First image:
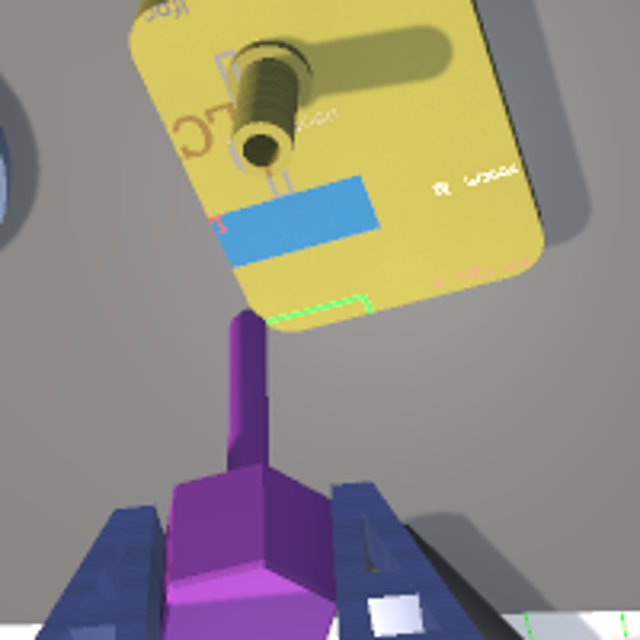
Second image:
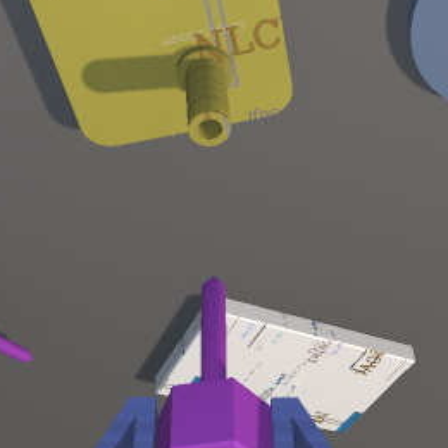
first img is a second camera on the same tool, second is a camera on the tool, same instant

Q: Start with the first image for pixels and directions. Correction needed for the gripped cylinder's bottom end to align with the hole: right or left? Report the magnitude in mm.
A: Left, 1 mm
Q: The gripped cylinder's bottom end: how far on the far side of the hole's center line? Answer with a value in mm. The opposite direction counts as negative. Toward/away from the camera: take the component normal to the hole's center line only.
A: -2
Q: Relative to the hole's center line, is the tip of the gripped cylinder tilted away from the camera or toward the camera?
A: Toward
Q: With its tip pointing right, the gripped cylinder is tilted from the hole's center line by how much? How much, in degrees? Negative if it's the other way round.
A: -4
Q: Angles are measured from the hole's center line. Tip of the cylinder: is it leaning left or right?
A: Left.
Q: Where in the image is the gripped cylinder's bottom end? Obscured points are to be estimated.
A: [248, 311]
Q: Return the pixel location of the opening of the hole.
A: [261, 150]
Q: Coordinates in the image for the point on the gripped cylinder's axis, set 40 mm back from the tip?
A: [248, 581]
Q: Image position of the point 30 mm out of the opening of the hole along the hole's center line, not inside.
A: [246, 270]
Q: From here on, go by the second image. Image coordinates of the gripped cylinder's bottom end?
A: [213, 278]
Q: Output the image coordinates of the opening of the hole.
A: [209, 129]
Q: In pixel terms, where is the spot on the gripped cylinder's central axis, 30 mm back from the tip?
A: [213, 402]
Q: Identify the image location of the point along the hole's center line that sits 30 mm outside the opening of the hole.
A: [217, 226]
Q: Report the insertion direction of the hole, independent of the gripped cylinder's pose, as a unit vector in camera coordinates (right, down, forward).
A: [-0.05, -0.74, 0.67]
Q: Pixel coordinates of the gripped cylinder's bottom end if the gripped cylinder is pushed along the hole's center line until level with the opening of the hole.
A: [203, 137]
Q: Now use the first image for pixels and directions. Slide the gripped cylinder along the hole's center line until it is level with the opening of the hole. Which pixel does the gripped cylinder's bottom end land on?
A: [268, 136]
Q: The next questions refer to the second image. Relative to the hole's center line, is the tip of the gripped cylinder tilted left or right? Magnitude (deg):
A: Right, 3 deg
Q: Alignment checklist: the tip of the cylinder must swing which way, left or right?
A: left
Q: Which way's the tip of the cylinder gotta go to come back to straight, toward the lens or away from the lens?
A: Toward
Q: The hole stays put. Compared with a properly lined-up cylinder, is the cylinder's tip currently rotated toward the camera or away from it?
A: The tip is rotated 6° away from the camera.
